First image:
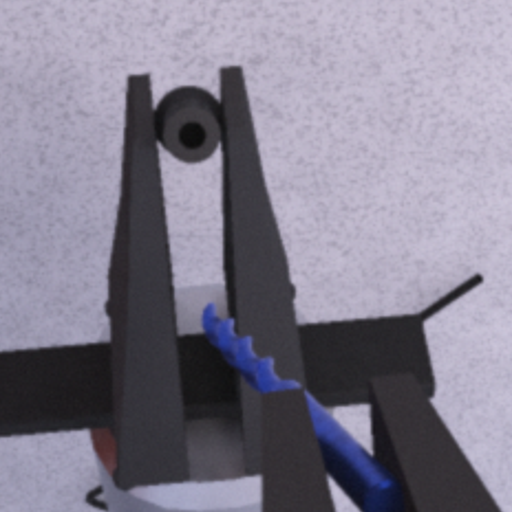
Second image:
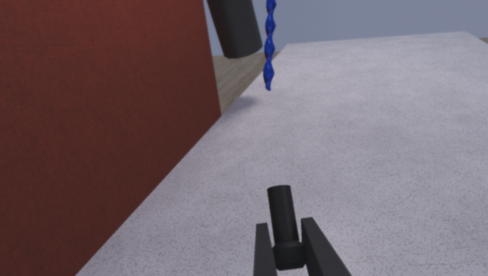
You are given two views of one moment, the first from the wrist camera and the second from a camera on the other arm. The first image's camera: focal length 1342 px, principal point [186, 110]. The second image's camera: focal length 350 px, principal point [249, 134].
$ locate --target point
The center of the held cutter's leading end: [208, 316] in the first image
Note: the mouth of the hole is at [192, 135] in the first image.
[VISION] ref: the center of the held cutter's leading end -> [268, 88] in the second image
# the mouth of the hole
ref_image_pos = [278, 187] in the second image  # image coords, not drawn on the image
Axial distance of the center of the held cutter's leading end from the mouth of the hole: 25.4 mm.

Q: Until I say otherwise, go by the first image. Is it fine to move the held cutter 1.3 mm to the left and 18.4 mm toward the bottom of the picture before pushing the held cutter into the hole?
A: No. That move goes the wrong way. Tilt the held cutter's back end 10 degrees to the left, pivoting on its leading end. Move the held cutter 1.3 mm to the left and 18.4 mm toward the top of the picture. Then guide it straight in.
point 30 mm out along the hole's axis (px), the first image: [198, 162]
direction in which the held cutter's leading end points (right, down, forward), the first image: [-0.19, -0.06, 0.98]
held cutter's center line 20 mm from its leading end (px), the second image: [270, 32]
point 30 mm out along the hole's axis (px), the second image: [265, 103]
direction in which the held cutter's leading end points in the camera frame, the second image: [-0.05, 0.93, -0.37]
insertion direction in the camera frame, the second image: [0.12, 0.92, -0.38]
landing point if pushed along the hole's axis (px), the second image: [281, 171]
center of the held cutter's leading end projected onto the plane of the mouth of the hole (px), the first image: [202, 271]
